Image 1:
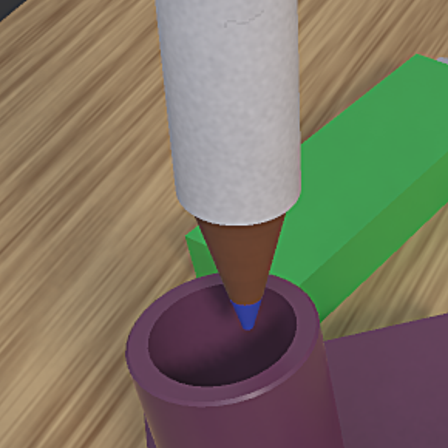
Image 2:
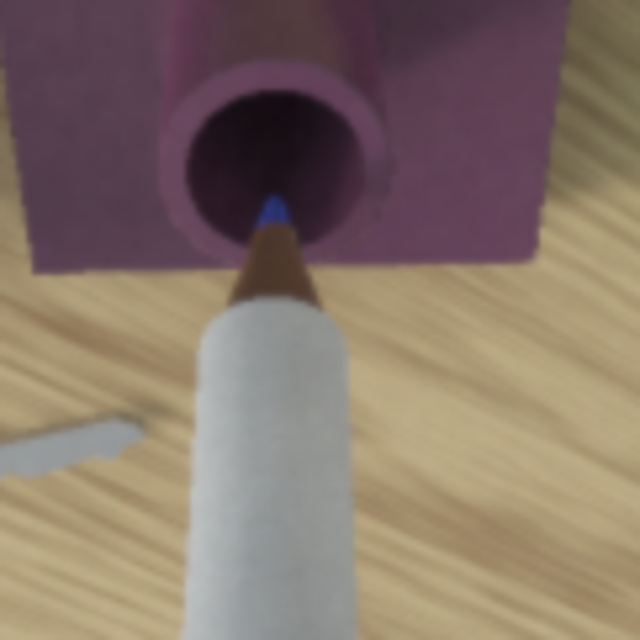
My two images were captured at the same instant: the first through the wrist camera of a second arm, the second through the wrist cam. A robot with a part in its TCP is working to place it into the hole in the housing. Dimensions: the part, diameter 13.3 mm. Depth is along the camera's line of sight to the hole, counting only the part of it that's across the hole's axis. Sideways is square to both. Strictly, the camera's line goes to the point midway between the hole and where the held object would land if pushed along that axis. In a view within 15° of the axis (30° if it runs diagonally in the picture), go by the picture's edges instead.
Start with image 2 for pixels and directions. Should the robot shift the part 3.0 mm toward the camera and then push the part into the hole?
No. Tilt the part's rear end 7° toward the camera, pivoting on its leading end. Then make that move, and guide it straight in.
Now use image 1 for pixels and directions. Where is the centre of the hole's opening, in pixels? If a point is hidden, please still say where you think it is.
[223, 332]
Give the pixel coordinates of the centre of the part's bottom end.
[247, 326]
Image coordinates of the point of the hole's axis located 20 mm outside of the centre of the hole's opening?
[188, 204]
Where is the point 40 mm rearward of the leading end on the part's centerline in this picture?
[229, 40]
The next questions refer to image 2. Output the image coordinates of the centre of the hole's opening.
[275, 173]
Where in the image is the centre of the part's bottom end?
[275, 202]
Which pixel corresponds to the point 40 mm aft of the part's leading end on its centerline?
[271, 513]
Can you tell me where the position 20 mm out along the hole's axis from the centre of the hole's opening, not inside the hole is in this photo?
[279, 290]
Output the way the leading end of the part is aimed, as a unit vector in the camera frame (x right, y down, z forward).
[0.02, -0.78, 0.63]
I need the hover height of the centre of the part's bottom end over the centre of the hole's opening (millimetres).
0.2 mm
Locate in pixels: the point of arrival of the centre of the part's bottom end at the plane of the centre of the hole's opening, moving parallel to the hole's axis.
[275, 200]
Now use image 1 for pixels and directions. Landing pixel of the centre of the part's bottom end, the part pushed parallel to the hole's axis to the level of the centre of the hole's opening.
[248, 327]
